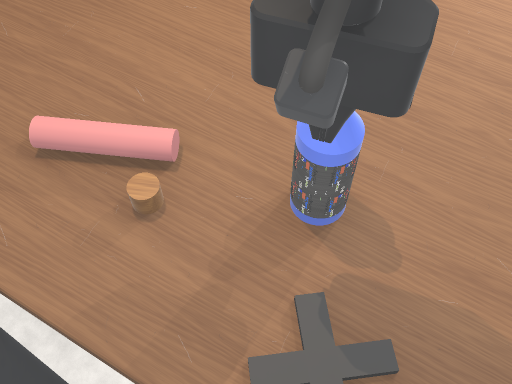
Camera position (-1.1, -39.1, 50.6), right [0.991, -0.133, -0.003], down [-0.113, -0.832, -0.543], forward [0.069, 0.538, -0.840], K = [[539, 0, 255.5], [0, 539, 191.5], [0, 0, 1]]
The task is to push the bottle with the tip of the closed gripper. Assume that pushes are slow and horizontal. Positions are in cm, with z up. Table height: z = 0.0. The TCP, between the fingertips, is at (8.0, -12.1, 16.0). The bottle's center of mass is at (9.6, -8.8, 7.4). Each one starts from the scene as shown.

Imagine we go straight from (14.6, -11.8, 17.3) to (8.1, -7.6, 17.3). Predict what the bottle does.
It starts to tip over.

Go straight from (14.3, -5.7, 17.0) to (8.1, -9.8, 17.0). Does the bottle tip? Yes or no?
Yes
